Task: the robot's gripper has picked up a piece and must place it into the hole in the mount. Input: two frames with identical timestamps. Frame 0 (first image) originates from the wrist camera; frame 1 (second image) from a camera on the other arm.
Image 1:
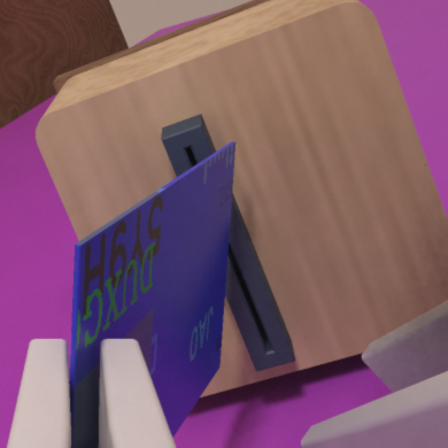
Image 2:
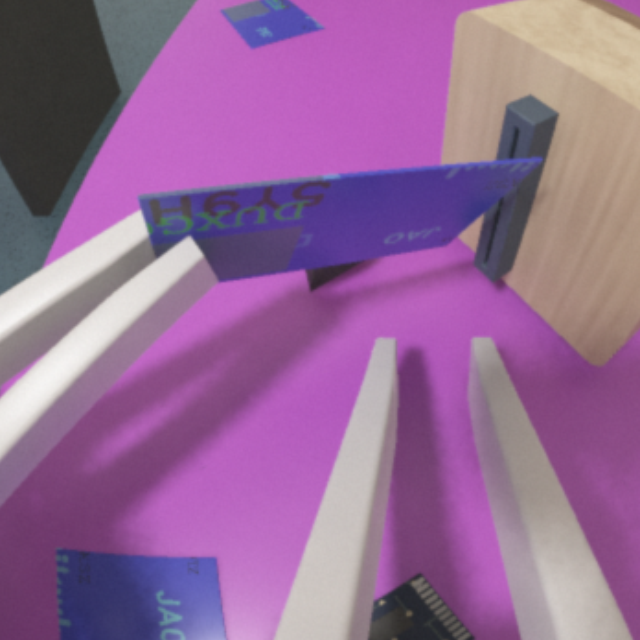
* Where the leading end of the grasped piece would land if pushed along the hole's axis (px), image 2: [497, 202]
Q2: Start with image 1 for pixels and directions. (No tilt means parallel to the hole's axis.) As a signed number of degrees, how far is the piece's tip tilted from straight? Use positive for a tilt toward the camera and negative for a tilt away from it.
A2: -8°
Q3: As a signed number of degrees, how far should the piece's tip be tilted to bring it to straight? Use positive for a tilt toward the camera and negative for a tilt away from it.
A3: +8°
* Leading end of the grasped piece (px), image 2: [487, 208]
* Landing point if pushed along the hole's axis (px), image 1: [225, 249]
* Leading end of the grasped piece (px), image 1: [226, 256]
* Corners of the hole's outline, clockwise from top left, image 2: [514, 130], [517, 133], [485, 265], [483, 262]
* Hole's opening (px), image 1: [229, 252]
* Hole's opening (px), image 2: [498, 206]
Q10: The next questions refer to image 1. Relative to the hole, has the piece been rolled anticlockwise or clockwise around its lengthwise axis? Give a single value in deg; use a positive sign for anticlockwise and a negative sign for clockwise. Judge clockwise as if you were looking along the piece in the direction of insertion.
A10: -24
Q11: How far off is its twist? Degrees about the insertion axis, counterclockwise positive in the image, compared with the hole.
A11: -24
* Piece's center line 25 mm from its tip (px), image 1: [194, 290]
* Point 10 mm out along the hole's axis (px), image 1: [231, 270]
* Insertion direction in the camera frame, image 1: [0.17, -0.24, 0.96]
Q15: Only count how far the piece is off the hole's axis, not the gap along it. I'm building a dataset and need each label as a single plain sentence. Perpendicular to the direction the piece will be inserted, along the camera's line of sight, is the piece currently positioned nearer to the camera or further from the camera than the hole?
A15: It is positioned nearer to the camera.
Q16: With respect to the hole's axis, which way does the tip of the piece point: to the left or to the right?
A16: Right
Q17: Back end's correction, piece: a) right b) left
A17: a
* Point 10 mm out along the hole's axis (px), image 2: [472, 221]
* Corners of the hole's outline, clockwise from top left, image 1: [186, 153], [192, 151], [271, 347], [265, 349]
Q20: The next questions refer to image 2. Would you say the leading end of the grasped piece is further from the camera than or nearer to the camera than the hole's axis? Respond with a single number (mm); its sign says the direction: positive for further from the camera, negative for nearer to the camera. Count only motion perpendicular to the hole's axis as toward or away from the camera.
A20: -1
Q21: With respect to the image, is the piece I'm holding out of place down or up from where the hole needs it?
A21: up
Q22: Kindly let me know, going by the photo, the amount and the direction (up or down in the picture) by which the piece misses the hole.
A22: Up, 1 mm
